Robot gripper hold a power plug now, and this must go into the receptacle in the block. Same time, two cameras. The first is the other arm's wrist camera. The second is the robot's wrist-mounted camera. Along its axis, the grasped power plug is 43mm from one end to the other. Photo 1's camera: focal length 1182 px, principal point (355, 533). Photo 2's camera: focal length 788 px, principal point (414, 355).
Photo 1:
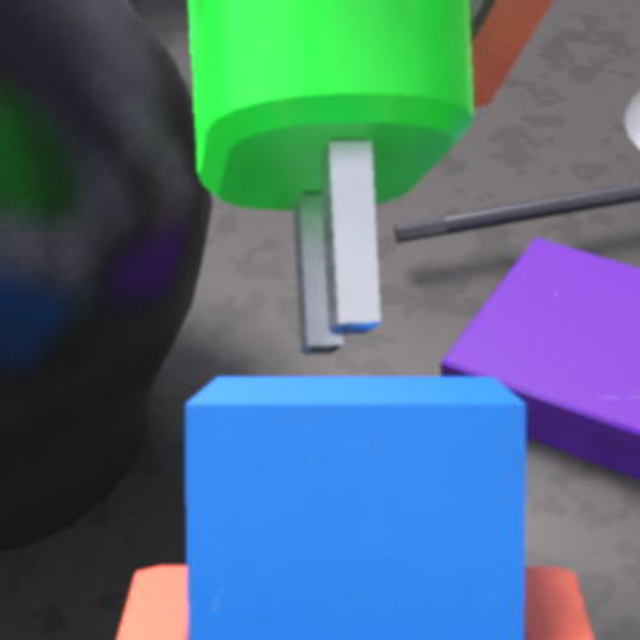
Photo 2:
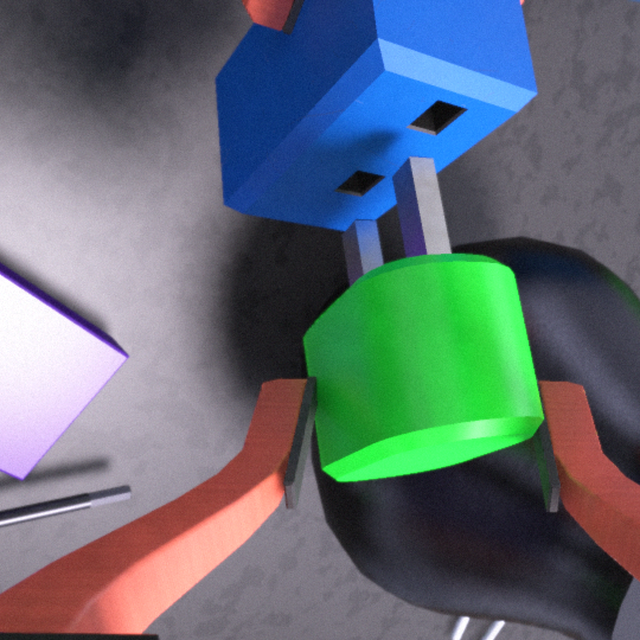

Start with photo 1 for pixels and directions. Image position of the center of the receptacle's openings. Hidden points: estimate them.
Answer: (339, 389)
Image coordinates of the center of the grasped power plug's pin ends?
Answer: (336, 343)
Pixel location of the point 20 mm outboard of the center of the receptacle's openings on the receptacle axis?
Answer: (339, 189)
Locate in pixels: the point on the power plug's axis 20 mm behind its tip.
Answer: (326, 150)
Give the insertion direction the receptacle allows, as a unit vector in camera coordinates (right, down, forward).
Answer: [0.00, 1.00, 0.06]
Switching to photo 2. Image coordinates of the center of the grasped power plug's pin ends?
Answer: (383, 197)
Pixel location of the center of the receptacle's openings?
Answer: (395, 153)
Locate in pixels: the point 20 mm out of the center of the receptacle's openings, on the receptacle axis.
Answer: (410, 269)
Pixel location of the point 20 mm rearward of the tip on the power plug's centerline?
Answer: (403, 313)
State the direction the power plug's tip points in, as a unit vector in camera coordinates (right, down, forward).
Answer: [-0.17, -0.96, 0.23]
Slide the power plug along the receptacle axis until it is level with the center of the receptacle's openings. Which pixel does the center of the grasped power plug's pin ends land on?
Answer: (379, 169)
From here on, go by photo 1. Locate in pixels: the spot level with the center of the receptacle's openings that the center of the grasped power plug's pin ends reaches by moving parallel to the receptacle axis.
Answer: (336, 392)
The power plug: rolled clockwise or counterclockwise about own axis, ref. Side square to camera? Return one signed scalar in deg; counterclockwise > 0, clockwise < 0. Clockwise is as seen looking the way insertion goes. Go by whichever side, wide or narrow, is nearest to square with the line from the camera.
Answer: 9
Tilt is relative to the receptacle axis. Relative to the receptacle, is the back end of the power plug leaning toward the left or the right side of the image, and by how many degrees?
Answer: Toward the left side, 3 degrees
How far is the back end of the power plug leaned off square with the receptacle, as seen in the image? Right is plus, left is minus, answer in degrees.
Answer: -3°
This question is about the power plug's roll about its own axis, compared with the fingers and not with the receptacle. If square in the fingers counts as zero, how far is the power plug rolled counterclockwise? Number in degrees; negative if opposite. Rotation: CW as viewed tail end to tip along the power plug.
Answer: -26
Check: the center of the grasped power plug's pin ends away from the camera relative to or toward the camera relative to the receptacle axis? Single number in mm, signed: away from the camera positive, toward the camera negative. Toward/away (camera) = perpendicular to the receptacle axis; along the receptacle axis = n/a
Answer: 5
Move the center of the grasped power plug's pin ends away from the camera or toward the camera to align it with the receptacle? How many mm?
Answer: 5 mm toward
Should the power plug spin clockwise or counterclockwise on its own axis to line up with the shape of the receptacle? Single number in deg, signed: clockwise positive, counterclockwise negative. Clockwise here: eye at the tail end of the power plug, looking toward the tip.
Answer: 10
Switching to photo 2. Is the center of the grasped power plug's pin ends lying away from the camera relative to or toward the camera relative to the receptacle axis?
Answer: away
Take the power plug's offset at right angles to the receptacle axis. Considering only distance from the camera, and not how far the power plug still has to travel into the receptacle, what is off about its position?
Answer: It is too far from the camera
